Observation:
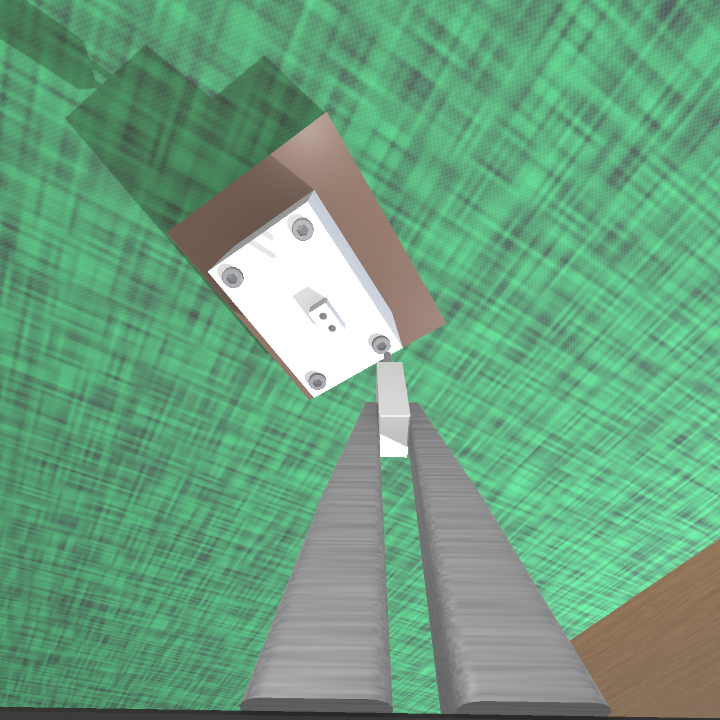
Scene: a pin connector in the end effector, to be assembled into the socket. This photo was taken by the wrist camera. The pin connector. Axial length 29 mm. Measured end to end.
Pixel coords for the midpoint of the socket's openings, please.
(327, 322)
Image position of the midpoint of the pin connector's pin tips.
(386, 363)
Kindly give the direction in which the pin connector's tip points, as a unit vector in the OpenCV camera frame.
[0.01, -0.50, 0.86]
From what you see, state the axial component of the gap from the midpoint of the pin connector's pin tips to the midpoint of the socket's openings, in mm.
25.4 mm
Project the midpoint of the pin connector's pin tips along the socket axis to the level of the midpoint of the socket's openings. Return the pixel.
(378, 324)
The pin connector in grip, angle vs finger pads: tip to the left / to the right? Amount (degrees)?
0.0°
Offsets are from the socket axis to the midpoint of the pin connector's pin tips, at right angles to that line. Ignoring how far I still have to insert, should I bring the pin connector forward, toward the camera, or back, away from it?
I should bring it forward.
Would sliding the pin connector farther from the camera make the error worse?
Yes
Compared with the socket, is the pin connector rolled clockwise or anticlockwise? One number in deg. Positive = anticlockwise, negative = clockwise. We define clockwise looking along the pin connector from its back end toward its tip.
-32.1
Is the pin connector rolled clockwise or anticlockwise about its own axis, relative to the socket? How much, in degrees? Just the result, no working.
Clockwise, 32.1°
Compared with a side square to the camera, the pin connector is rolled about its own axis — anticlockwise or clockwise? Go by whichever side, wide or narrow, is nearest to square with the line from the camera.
Clockwise
